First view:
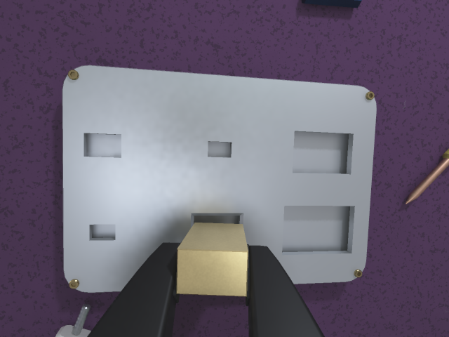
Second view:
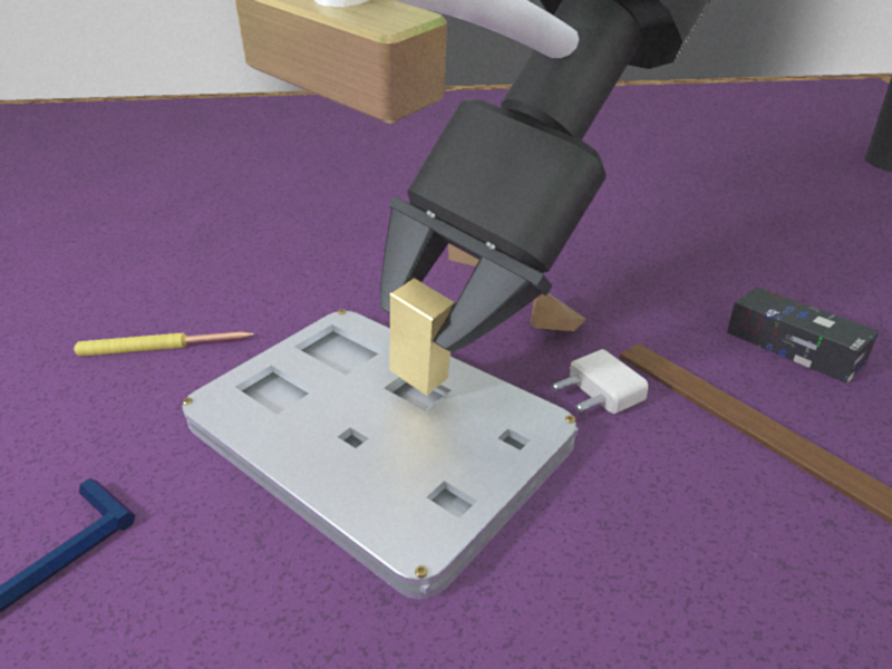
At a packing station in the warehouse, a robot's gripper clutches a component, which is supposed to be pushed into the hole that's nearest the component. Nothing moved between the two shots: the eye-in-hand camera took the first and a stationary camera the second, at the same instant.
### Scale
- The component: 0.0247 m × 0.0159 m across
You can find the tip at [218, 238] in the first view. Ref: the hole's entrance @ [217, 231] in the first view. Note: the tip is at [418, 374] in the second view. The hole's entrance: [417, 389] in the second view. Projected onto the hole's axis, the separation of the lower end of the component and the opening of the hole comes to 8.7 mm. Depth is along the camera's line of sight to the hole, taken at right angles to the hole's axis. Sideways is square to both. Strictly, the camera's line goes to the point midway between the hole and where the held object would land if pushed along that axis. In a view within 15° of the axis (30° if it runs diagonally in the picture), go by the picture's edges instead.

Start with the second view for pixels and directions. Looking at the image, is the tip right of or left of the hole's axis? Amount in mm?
Right, 1.4 mm
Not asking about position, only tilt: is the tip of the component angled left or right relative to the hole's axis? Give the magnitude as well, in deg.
Left, 5.2°
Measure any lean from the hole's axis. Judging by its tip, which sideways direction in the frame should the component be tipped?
Right
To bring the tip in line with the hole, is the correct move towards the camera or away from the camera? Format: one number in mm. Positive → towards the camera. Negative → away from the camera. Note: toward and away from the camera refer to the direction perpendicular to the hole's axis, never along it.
0.7
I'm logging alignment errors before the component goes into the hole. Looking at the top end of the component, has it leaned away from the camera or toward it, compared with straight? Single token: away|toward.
toward
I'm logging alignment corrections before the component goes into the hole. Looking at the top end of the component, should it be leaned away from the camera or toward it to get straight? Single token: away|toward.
away
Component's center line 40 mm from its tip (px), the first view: [213, 263]
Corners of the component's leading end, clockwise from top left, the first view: [194, 222], [242, 223], [241, 254], [194, 253]
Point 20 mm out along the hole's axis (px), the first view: [222, 242]
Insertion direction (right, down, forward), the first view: [-0.16, -0.08, 0.98]
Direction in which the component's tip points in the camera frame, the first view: [0.02, -0.02, 1.00]
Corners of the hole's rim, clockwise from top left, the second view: [387, 387], [410, 371], [447, 390], [425, 407]
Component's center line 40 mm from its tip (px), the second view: [421, 314]
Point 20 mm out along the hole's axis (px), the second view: [414, 357]
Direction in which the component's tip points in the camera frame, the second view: [-0.06, 0.73, 0.68]
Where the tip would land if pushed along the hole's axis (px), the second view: [420, 388]
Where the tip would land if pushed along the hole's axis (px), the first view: [216, 233]
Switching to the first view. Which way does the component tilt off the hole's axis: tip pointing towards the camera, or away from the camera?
Away
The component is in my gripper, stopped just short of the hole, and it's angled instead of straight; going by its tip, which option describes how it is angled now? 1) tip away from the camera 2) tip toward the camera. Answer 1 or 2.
1
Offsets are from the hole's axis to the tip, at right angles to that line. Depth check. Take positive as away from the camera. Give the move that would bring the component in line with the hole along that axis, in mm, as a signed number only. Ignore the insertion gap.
-1.1
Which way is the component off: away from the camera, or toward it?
away
